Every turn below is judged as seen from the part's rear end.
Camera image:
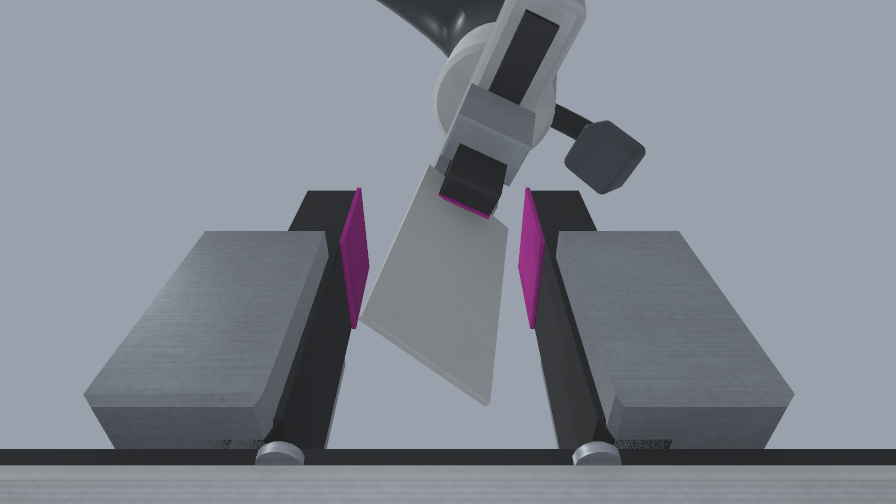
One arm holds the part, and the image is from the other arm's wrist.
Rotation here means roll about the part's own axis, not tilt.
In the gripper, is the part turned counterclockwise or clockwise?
Counterclockwise
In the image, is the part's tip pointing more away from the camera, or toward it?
Toward
